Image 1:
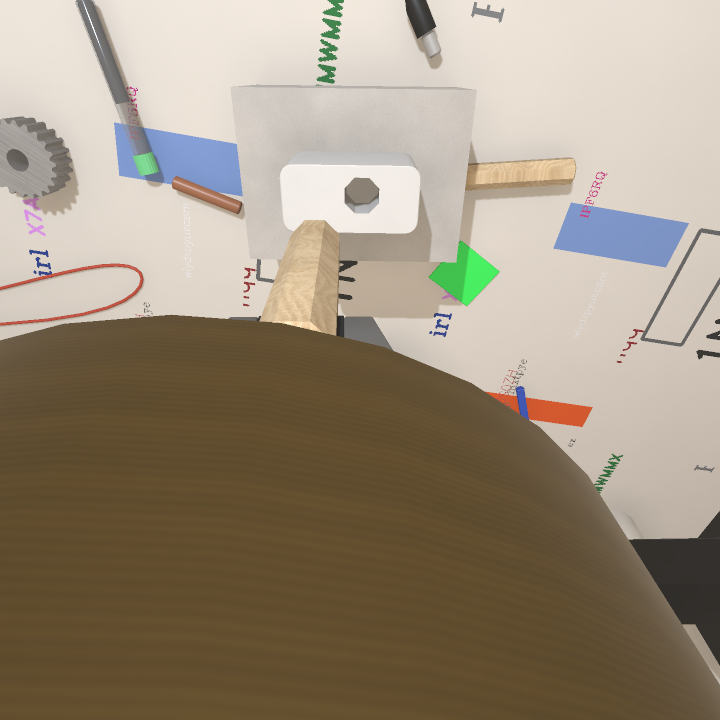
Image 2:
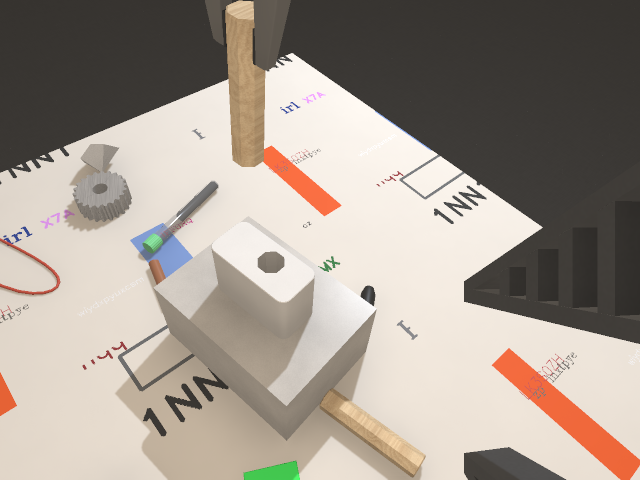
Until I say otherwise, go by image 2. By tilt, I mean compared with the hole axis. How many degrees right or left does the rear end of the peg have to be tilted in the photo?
3° left.
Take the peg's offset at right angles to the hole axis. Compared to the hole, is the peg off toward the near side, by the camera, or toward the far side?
Toward the far side, 12.1 mm.
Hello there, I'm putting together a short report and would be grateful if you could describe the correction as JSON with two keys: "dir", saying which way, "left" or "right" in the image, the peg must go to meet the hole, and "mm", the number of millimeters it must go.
{"dir": "right", "mm": 9.8}
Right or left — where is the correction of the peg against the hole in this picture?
Right
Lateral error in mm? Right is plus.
-9.8 mm
